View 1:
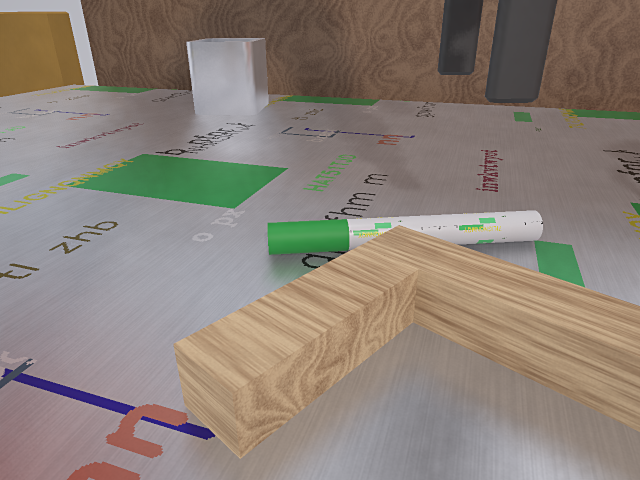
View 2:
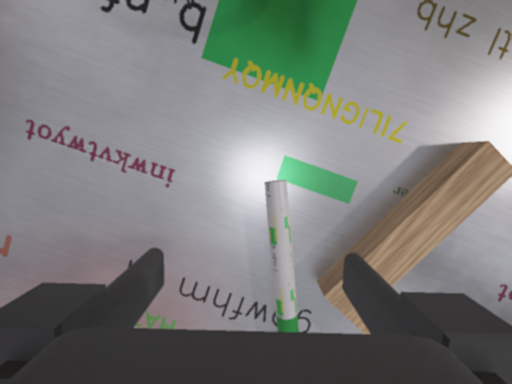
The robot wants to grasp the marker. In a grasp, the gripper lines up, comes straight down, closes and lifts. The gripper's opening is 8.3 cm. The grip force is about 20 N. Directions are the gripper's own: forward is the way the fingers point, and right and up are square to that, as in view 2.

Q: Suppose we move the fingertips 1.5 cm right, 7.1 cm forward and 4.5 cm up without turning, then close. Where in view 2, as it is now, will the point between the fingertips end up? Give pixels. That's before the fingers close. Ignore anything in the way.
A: (278, 167)

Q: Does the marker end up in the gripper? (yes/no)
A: no
